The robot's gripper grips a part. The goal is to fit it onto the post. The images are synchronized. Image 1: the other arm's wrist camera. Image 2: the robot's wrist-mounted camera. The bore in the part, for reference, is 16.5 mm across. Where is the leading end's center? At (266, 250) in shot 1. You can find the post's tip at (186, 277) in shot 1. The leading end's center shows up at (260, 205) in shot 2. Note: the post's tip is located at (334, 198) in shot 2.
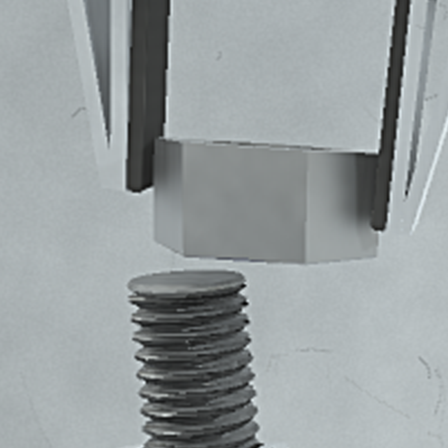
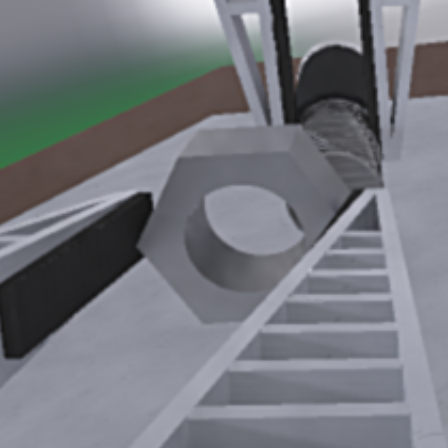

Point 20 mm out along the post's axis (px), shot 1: (171, 123)
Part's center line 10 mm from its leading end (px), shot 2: (249, 230)
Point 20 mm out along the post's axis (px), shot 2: (333, 243)
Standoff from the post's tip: 4 mm
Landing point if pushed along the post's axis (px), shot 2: (261, 198)
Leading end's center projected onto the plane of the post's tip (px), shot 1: (268, 276)
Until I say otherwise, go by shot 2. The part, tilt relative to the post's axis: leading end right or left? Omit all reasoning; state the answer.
Right
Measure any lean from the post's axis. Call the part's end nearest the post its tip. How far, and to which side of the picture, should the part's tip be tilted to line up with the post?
5° to the left
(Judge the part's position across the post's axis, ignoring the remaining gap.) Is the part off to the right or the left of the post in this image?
The left
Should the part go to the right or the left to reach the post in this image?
The right
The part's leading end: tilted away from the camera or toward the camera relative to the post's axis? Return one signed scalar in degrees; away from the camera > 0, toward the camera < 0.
-2
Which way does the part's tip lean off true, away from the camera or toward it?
Toward
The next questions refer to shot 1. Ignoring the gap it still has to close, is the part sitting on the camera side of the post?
Yes
